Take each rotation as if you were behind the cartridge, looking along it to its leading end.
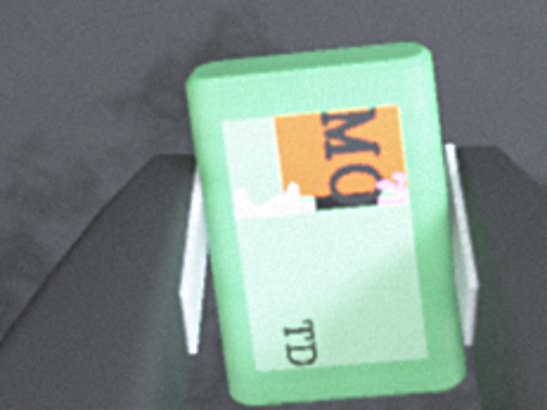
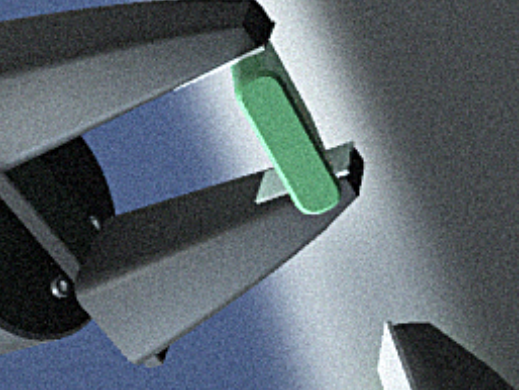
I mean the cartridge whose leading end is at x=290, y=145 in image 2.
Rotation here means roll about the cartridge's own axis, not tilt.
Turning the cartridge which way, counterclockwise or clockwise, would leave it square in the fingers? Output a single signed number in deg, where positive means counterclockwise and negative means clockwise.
-4
